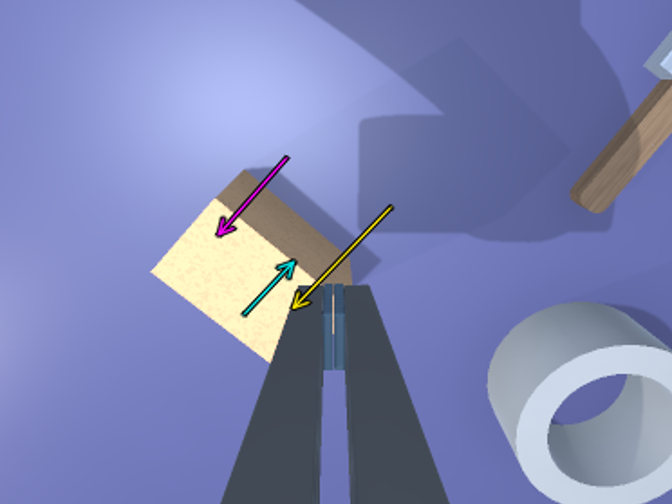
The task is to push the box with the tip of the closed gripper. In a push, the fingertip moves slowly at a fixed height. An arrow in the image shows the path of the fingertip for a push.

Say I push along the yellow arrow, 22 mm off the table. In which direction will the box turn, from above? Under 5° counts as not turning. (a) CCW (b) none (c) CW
c
